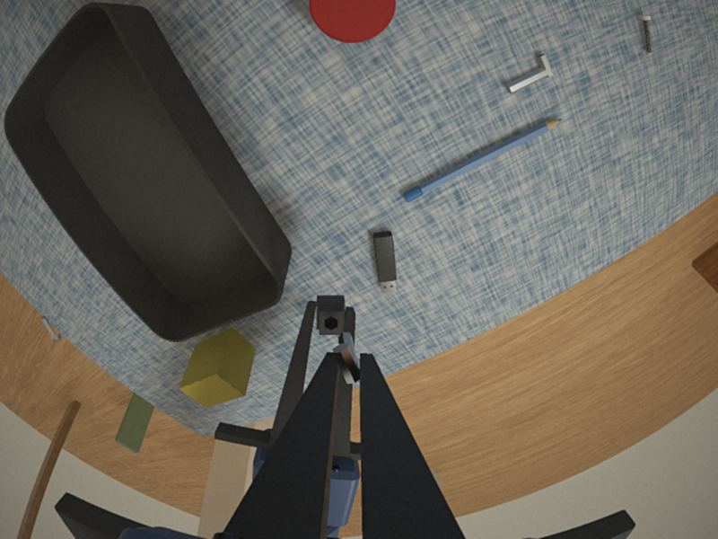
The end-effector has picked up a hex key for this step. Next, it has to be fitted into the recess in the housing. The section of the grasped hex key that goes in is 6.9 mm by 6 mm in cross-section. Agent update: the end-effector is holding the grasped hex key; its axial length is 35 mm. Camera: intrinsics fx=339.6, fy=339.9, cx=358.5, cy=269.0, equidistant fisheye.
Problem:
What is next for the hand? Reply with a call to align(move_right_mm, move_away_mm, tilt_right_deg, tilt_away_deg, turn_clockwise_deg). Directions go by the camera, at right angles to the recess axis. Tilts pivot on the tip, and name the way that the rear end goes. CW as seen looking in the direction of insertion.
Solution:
align(-6.0, -3.8, 0, -1, 23)
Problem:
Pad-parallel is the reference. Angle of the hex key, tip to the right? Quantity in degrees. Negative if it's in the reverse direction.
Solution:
-6
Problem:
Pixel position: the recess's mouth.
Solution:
[331, 323]
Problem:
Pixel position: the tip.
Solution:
[345, 337]
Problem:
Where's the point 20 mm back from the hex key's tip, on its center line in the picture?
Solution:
[348, 357]
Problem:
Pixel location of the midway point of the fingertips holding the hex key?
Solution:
[349, 361]
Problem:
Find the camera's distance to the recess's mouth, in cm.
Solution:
16.9 cm
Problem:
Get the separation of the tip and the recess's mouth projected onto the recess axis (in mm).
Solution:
10.5
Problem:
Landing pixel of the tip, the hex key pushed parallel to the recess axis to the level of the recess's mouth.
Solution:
[343, 329]
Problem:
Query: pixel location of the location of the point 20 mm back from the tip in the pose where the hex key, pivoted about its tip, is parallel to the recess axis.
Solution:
[348, 356]
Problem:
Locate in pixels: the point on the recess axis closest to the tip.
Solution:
[331, 331]
